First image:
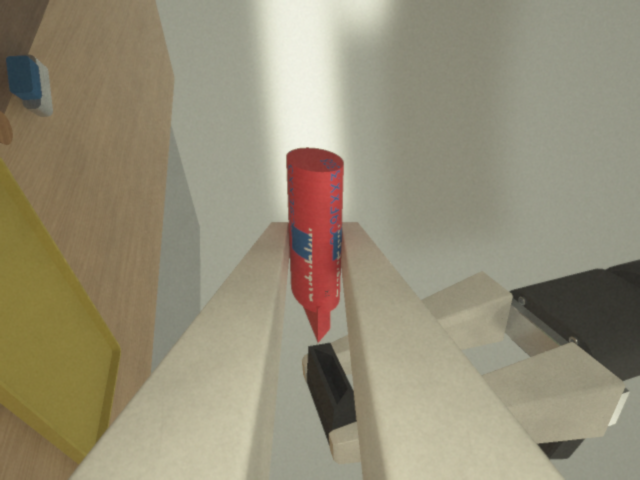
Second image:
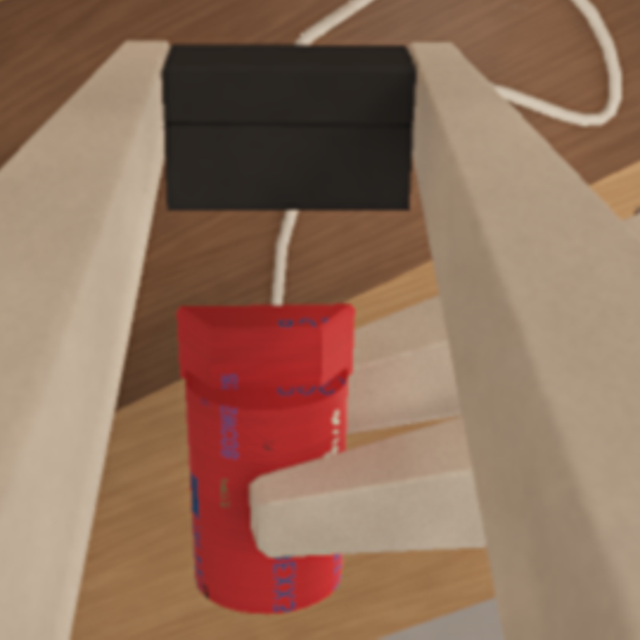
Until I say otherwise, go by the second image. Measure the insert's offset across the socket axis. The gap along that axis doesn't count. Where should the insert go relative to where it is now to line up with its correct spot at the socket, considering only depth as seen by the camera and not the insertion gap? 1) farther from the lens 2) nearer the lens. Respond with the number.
2
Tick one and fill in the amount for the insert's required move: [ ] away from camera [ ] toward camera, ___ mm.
Toward camera, 8.1 mm
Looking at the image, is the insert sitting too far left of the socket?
Yes
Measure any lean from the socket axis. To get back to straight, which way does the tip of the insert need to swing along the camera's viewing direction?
Away from the camera
